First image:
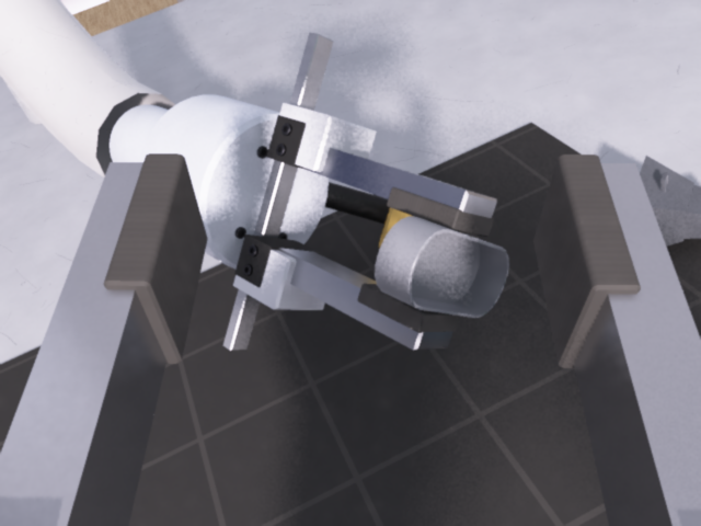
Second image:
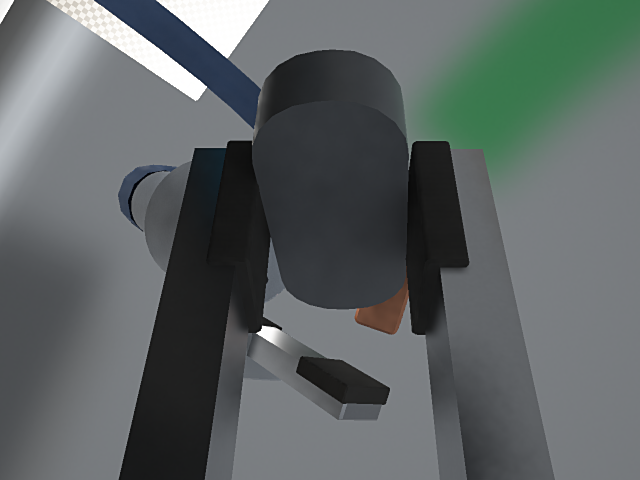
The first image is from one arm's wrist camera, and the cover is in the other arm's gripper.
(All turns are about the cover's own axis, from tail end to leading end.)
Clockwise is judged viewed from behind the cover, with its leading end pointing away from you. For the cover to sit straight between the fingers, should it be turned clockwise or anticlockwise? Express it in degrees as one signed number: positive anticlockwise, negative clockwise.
-5
